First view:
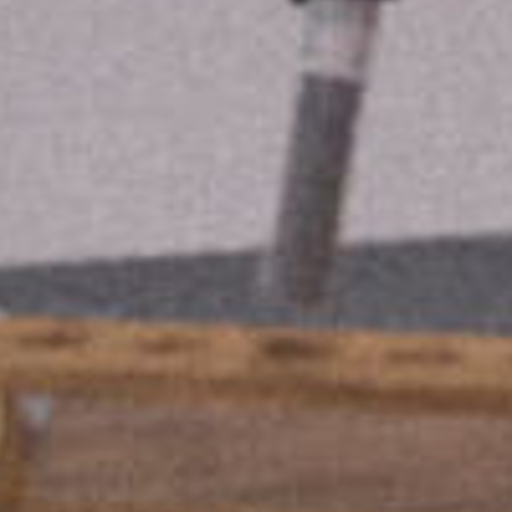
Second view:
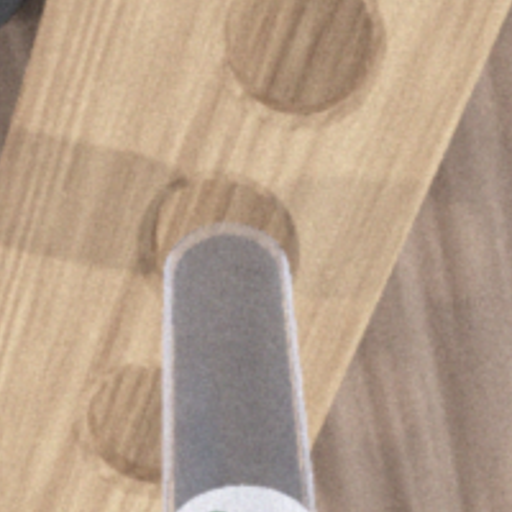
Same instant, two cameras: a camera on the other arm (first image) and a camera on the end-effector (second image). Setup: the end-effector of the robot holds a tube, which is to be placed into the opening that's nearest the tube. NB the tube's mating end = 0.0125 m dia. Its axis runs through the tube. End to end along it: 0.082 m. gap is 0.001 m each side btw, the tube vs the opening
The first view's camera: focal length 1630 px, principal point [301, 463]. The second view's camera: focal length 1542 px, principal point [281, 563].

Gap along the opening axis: 7.0 mm
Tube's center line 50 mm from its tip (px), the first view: [341, 25]
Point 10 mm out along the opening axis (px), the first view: [296, 292]
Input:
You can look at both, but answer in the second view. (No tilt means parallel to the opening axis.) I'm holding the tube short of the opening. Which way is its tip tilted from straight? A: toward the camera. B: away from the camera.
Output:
A
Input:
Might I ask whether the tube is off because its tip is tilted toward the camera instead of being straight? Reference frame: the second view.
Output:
Yes
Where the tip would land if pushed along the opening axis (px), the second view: [234, 248]
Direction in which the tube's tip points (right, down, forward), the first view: [-0.17, 0.98, 0.11]
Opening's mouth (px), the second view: [218, 251]
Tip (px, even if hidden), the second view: [226, 272]
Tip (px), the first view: [292, 307]
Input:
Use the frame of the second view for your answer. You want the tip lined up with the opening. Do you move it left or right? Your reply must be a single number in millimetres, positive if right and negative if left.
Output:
-1.5
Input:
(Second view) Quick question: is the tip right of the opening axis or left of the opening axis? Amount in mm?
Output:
Right, 1.5 mm
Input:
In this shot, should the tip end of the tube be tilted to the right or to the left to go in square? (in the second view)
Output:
It should be tilted to the right.
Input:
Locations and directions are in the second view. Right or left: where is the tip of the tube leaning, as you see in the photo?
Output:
left
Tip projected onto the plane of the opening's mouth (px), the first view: [292, 346]
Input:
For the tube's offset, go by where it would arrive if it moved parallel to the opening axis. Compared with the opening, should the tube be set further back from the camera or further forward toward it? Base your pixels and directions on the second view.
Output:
Further back
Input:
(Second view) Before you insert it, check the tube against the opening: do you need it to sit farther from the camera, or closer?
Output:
Farther
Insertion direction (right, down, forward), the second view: [0.09, -0.52, 0.85]
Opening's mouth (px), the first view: [296, 348]
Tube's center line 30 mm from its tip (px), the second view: [236, 463]
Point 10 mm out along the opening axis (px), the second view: [205, 286]
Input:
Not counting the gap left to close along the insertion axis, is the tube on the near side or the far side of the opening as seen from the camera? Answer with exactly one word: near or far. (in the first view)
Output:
far
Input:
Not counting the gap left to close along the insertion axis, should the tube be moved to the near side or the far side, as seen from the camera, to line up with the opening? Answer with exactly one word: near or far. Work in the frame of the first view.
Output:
near
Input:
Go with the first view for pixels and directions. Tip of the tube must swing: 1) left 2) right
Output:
2
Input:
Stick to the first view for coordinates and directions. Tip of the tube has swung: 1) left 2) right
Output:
1
